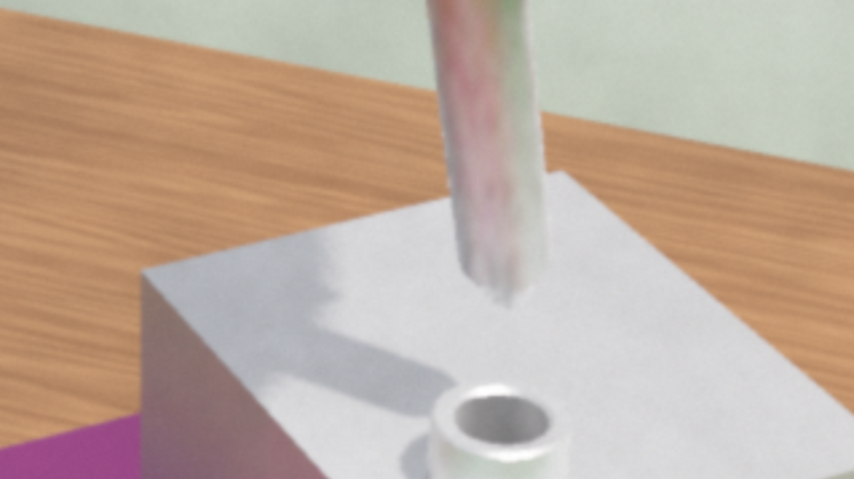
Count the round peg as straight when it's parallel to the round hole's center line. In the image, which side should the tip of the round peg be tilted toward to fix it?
Left

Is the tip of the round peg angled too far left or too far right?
Too far right

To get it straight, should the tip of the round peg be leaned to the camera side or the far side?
Lean it 9° to the camera side.

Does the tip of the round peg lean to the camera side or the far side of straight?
It leans to the far side, by 9°.

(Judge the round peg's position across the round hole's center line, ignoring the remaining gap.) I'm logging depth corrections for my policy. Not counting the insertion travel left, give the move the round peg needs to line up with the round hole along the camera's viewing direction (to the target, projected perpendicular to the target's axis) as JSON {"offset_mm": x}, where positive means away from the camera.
{"offset_mm": -9.1}

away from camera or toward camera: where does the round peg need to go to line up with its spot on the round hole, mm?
toward camera, 9.1 mm
